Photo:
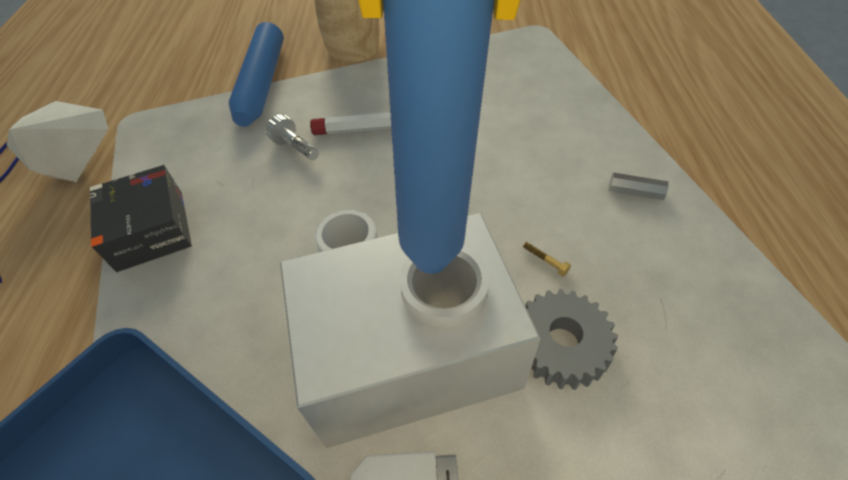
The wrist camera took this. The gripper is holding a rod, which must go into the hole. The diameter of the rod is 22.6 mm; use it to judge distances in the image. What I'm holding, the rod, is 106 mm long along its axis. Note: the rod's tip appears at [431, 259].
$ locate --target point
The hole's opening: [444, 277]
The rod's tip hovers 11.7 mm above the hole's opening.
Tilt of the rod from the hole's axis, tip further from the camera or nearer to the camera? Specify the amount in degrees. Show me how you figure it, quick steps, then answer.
If it were straight, the rod would be seen about 36° from end-on
It's seen about 34° from end-on
Its top leans 36 - 34 = 2° nearer to the camera, so its tip points further from the camera
=> further, 2°

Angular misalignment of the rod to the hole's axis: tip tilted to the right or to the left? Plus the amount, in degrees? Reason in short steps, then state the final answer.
Tip at [431, 259]
50 mm back along its center line: [433, 160]
If it were straight, that would be at [424, 155]
The difference has a component of 8.9 px to the right
At about 3.56 px/mm, that's 8.9 / 3.56 = 2.5 mm
Its top leans asin(2.5 / 50) = 3° that way, so its tip points to the left
=> left, 3°

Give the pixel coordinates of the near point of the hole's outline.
[445, 305]

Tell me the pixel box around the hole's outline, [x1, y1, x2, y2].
[412, 251, 477, 305]

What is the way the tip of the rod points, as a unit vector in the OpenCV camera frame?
[0.00, 0.59, 0.81]

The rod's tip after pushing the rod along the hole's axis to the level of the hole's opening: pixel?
[432, 277]

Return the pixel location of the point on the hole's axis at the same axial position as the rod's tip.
[443, 259]
